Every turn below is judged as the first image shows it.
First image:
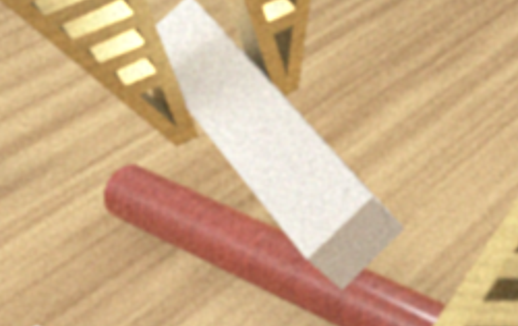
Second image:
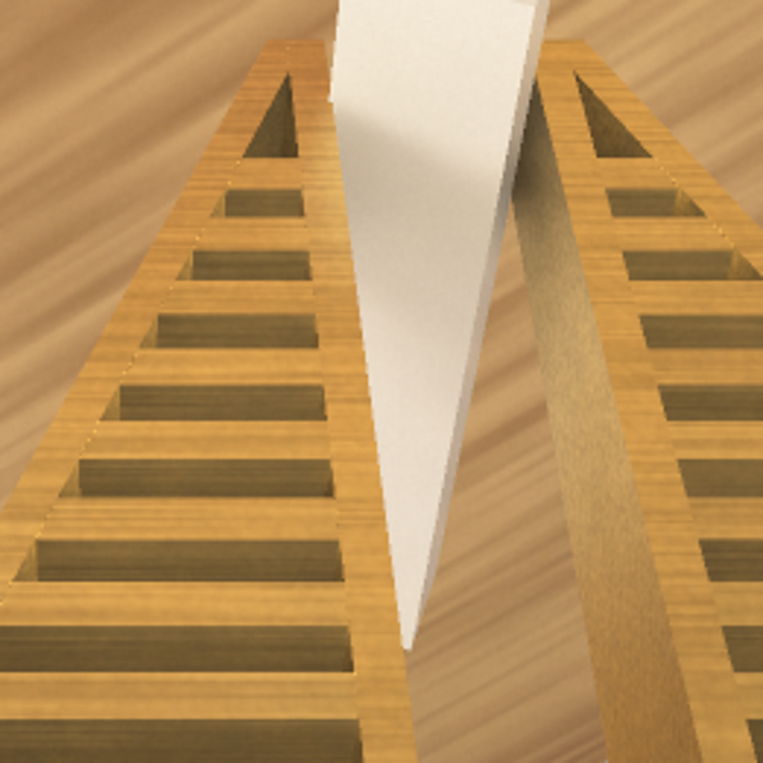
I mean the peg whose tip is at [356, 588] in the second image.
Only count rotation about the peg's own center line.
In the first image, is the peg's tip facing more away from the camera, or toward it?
toward

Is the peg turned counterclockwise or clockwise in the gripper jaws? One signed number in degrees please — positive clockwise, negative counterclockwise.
-22

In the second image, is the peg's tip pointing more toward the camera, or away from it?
away
